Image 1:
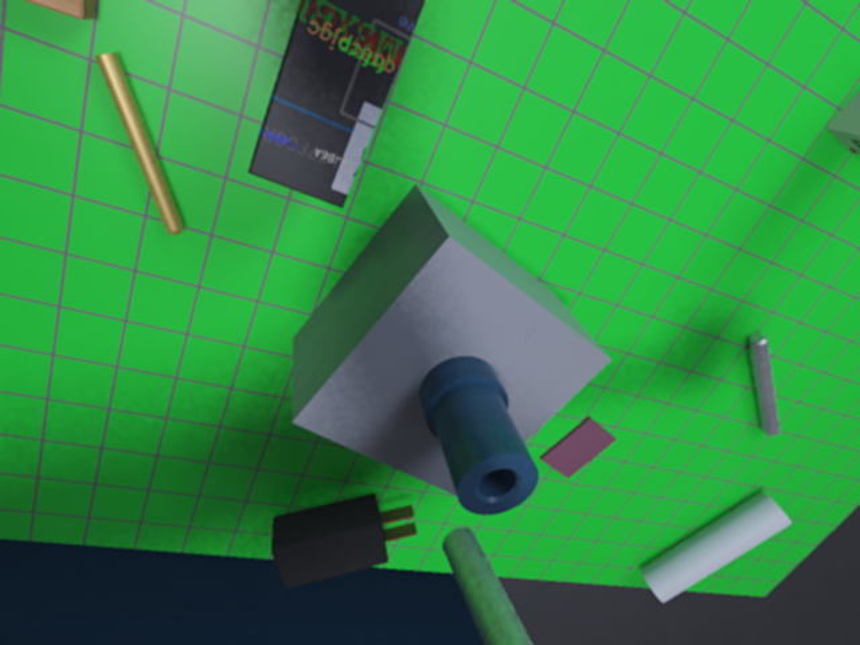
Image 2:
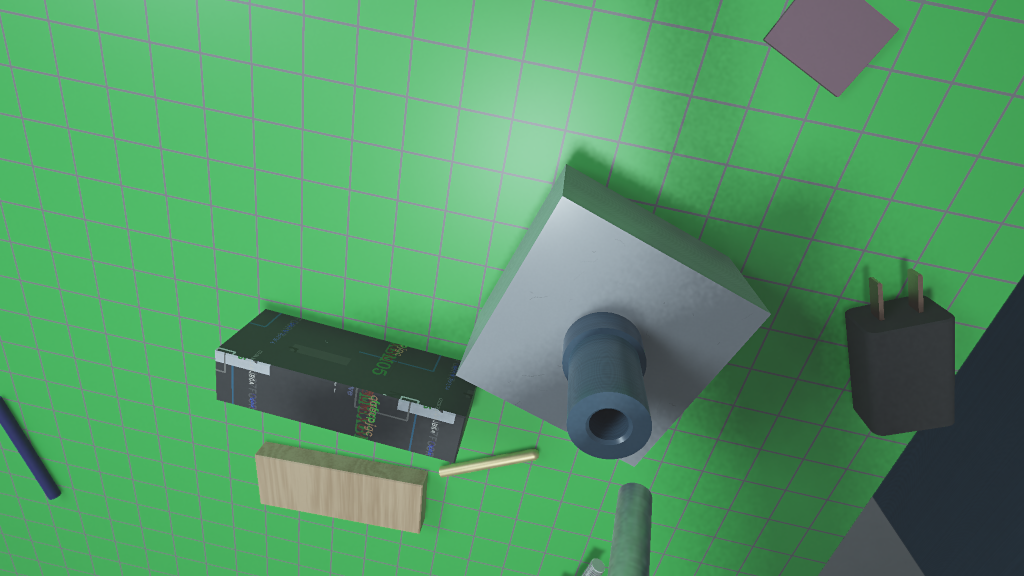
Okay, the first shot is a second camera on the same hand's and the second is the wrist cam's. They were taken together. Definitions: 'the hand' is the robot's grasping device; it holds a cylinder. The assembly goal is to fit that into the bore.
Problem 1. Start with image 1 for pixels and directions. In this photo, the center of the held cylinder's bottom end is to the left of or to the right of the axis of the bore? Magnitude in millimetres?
14 mm left
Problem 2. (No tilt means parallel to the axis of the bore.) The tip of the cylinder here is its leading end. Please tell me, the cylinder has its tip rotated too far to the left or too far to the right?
Too far to the left.
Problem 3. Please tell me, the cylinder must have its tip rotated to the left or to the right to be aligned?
To the right.
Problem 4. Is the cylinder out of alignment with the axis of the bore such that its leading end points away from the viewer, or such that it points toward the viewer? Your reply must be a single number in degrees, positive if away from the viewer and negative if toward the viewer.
+6
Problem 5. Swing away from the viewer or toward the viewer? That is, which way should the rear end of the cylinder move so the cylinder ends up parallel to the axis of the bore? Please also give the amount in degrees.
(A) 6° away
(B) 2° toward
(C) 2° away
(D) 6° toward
A
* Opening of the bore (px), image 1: [498, 485]
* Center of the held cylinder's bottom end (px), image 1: [457, 538]
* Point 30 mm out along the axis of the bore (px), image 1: [544, 597]
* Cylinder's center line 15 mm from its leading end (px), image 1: [481, 589]
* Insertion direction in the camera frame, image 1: [-0.21, -0.51, 0.84]
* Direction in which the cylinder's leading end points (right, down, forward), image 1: [-0.30, -0.37, 0.88]
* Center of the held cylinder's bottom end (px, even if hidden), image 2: [635, 493]
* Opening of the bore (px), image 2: [608, 426]
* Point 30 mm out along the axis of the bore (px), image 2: [616, 524]
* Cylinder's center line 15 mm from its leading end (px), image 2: [631, 540]
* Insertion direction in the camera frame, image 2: [0.12, -0.41, 0.90]
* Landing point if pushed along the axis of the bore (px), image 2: [631, 464]
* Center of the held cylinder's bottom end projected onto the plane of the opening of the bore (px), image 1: [447, 505]
